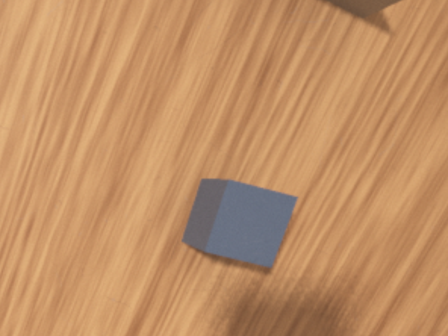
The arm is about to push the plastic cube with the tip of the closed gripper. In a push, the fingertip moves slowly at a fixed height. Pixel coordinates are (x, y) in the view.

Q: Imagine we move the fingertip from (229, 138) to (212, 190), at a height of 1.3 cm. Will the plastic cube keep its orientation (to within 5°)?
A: No
